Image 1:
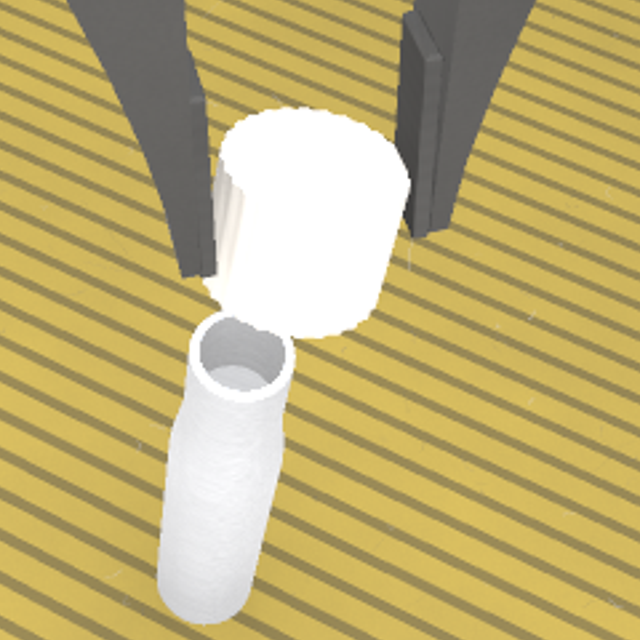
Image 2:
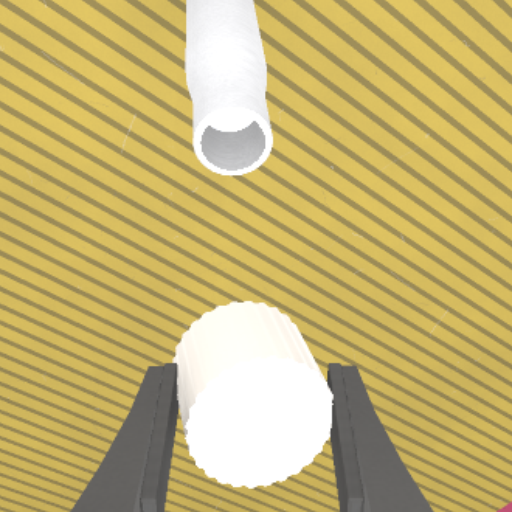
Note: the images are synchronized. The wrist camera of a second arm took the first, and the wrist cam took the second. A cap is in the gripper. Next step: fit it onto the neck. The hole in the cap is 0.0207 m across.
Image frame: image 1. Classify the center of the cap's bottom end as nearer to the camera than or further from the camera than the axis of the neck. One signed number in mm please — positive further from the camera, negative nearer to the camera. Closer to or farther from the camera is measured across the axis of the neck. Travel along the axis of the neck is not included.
-16
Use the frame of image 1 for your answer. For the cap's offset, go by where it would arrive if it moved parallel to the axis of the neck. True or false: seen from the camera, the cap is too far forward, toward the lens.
True
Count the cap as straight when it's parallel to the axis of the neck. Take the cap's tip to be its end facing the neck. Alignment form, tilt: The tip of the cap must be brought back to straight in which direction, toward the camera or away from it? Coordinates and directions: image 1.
The tip must be brought back 17° away from the camera.
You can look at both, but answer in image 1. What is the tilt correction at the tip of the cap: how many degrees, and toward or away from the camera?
17° away from the camera
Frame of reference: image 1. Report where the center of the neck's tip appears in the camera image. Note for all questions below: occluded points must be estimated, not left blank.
[242, 352]
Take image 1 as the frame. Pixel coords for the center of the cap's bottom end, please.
[289, 275]
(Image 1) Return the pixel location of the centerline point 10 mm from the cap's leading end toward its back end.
[302, 219]
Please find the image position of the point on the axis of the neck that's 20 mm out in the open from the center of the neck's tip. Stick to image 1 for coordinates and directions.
[252, 292]
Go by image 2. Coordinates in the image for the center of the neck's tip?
[233, 143]
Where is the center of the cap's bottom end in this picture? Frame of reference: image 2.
[239, 361]
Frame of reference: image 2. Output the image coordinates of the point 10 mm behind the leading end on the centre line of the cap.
[250, 391]
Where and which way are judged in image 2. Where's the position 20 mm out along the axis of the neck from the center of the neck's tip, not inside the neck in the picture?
[237, 191]
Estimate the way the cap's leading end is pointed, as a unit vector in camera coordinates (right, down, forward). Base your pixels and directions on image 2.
[-0.23, -0.31, 0.92]
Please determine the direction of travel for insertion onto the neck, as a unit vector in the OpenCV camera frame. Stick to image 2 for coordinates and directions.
[-0.09, -0.56, 0.82]
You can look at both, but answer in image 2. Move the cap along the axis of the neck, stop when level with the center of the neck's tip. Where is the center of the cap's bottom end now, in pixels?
[227, 202]
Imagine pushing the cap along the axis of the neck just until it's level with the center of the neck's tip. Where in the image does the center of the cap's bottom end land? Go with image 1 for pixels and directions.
[255, 440]
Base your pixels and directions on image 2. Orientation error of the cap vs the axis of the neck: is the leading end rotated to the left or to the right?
left
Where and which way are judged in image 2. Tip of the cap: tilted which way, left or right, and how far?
9° to the left
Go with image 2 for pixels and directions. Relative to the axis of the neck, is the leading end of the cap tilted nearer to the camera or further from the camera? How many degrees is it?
15° further
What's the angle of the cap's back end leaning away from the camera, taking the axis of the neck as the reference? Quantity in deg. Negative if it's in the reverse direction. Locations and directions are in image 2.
-15
